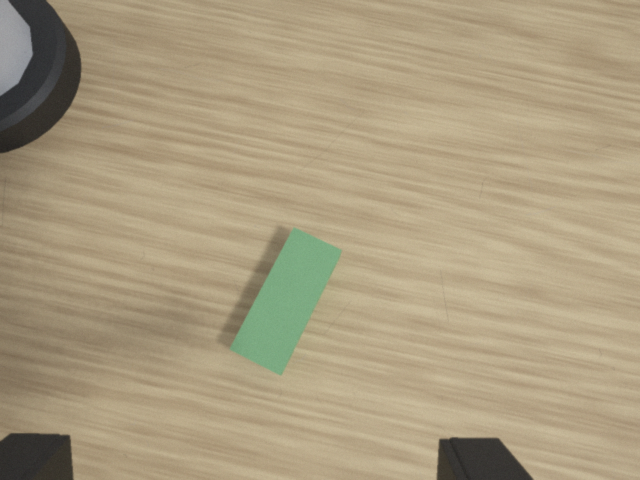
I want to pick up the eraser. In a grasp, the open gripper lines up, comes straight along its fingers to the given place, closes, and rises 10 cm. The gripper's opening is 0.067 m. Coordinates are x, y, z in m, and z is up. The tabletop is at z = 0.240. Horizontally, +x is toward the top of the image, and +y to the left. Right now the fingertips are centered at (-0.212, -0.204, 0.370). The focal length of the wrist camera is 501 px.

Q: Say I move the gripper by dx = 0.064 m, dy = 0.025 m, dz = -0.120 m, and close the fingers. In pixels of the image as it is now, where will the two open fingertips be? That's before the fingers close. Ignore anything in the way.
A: (157, 262) and (307, 264)

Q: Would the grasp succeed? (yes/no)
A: no

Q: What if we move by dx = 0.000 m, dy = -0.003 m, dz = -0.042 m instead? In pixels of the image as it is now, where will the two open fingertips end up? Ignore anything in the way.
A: (156, 436) and (408, 438)

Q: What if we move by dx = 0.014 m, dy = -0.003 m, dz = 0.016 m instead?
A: (58, 383) and (475, 388)

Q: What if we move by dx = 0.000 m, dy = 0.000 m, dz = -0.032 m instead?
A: (133, 440) and (405, 443)

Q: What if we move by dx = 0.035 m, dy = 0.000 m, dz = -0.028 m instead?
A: (141, 295) and (402, 299)

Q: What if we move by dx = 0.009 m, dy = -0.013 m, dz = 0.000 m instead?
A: (151, 410) and (503, 413)

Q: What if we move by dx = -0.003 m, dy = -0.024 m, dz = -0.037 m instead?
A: (233, 452) and (496, 454)

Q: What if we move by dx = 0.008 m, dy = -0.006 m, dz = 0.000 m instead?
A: (109, 414) and (462, 418)
